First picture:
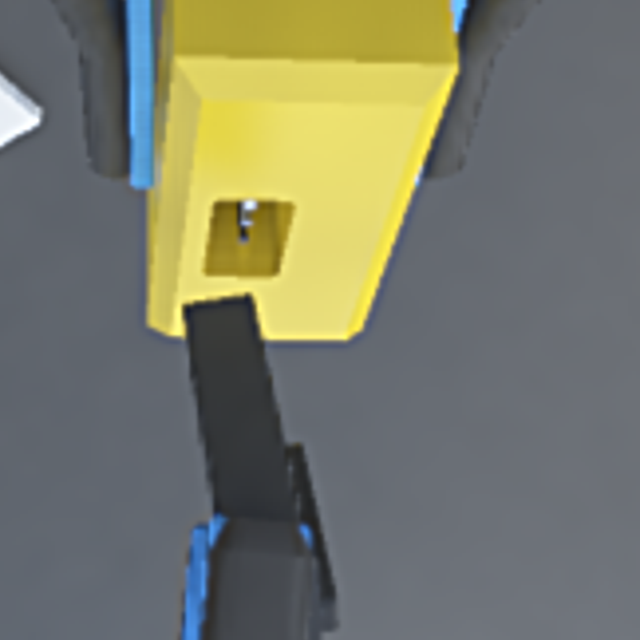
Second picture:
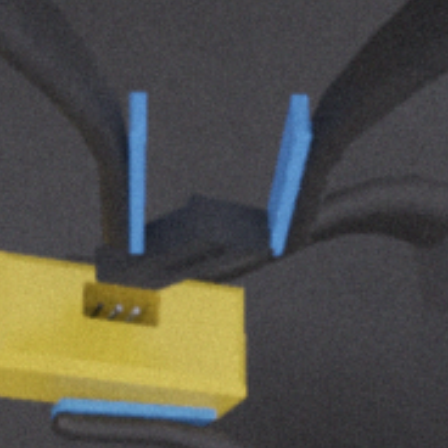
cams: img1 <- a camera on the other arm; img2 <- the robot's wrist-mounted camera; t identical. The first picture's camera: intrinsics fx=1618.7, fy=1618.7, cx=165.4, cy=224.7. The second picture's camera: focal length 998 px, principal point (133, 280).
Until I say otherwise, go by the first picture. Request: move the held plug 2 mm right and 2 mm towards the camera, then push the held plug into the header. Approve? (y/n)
No. Swing the held plug's back end 7.3° left and 18.7° away from the camera, pivoting on its tip. Roll it 7.7° clockwise, as seen from its back end. Then make that move, and push it straight in.

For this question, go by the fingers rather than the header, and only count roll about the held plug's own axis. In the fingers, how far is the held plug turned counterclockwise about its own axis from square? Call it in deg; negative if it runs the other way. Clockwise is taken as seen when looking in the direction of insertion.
3.7

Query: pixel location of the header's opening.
(247, 240)

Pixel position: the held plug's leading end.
(222, 349)

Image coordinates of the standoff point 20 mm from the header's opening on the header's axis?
(253, 485)

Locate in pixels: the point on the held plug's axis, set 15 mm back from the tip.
(252, 506)

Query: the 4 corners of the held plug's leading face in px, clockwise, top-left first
(179, 300), (253, 289), (263, 396), (194, 406)

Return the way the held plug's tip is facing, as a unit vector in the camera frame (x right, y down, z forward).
[-0.11, -0.67, 0.74]

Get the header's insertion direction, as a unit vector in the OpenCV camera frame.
[0.00, -0.88, 0.48]

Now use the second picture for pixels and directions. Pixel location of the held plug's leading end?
(126, 270)

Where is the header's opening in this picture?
(121, 304)

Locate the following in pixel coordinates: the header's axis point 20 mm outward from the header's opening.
(161, 251)

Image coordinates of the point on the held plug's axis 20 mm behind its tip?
(212, 234)

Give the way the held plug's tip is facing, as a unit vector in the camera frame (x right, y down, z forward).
[-0.59, 0.24, 0.77]

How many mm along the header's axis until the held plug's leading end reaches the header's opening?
9 mm

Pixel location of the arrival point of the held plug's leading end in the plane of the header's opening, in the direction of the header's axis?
(111, 291)

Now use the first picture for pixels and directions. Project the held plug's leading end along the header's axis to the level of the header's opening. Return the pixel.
(221, 250)
